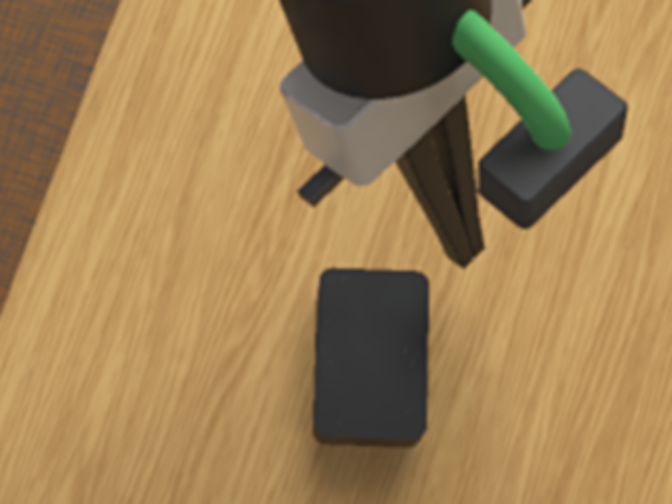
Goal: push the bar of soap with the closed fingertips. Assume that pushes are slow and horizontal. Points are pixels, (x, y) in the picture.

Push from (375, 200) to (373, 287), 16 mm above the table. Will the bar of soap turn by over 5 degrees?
No.
